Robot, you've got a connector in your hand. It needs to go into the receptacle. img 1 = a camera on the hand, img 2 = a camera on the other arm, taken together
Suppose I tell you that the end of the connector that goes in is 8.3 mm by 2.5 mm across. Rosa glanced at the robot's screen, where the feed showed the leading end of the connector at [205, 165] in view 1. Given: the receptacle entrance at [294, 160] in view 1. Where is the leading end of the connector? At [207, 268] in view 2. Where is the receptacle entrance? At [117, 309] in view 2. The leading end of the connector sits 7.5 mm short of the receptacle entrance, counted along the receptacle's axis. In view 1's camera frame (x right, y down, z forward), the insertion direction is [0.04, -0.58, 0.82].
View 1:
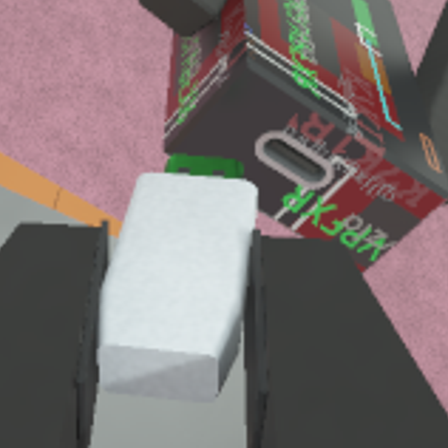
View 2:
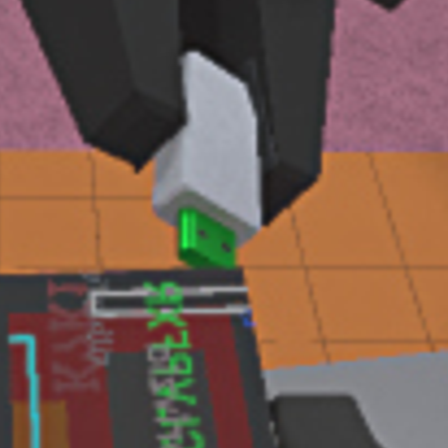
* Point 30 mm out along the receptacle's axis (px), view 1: [314, 351]
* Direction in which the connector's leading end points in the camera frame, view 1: [0.15, -0.52, 0.84]
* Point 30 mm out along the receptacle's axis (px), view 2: [96, 116]
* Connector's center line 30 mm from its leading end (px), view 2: [206, 90]
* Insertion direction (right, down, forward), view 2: [0.07, 0.73, -0.69]
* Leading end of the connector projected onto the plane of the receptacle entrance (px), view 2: [216, 321]
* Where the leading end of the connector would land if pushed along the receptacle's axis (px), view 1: [206, 127]
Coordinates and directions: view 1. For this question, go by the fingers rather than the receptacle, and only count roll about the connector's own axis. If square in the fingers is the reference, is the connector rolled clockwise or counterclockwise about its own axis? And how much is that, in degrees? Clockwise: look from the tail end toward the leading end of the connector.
Counterclockwise, 2 degrees
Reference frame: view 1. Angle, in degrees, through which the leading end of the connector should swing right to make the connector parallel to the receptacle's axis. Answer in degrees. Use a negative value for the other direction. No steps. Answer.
-6
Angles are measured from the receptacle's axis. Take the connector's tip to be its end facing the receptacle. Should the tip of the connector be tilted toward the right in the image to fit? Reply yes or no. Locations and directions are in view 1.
no
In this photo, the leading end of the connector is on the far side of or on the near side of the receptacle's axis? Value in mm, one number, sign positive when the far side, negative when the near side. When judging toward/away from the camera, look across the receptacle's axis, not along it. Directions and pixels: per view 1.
-5.1
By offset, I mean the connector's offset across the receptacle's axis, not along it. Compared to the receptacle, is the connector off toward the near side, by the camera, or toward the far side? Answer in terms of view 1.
Toward the near side, 5.1 mm.
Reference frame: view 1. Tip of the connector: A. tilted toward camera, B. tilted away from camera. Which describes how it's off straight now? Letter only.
B
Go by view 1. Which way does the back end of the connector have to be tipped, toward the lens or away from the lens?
Away from the lens
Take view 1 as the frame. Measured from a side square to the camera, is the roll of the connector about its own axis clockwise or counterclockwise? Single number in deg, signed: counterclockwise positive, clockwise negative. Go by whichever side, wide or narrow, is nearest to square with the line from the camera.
+10
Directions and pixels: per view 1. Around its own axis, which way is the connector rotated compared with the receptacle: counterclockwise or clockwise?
Counterclockwise
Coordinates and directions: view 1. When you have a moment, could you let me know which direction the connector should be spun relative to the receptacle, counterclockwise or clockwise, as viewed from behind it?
Clockwise
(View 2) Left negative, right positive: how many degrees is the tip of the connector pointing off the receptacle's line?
-7°
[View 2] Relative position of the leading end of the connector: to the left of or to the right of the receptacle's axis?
Right
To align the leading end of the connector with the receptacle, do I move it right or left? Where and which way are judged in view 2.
Left
